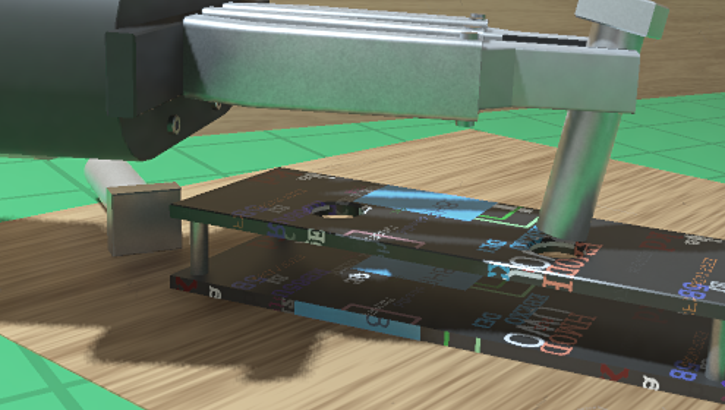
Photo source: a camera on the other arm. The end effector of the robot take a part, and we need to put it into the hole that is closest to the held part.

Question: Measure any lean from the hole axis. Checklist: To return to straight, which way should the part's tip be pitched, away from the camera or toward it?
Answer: The tip should be pitched 3° away from the camera.

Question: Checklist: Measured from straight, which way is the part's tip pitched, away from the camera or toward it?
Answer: The tip is pitched 3° toward the camera.

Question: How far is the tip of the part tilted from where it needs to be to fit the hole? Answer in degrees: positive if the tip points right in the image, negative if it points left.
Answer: -11°

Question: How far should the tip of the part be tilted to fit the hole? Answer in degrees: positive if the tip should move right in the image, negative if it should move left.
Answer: +11°

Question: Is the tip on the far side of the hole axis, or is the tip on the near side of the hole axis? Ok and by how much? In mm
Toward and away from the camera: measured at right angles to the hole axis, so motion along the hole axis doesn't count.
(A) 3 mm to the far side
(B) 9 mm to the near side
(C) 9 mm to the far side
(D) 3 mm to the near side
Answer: C

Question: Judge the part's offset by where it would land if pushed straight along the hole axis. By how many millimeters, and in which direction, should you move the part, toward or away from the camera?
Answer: 9 mm toward the camera
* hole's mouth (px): (558, 247)
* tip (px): (561, 232)
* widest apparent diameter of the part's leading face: 52 px
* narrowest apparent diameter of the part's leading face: 13 px
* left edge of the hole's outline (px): (530, 245)
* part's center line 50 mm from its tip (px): (610, 58)
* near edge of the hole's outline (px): (557, 256)
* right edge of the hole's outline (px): (586, 249)
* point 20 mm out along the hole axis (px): (564, 175)
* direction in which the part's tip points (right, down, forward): [-0.27, 0.95, 0.14]
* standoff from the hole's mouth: 2 mm
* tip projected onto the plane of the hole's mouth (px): (560, 237)
